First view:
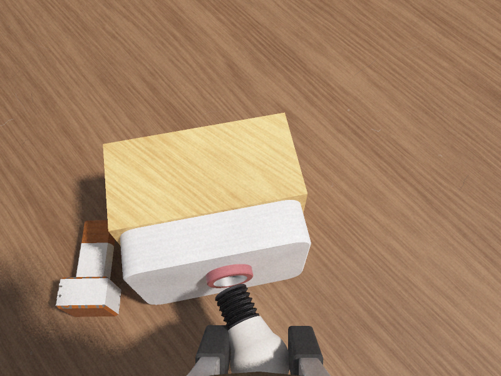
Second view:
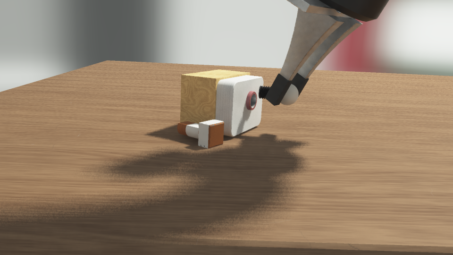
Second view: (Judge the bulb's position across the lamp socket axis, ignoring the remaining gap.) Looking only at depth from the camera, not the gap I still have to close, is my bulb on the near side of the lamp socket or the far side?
It's on the near side.
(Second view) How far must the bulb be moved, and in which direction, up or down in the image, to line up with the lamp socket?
8.6 mm down
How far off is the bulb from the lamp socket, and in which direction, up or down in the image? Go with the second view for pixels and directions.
8.6 mm up
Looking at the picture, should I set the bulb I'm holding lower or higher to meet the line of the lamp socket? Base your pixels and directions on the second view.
lower
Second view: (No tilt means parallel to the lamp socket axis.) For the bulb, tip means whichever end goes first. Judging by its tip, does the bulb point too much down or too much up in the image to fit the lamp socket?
down
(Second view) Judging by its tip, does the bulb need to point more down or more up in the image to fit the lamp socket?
up
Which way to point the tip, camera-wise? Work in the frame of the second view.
Away from the camera.
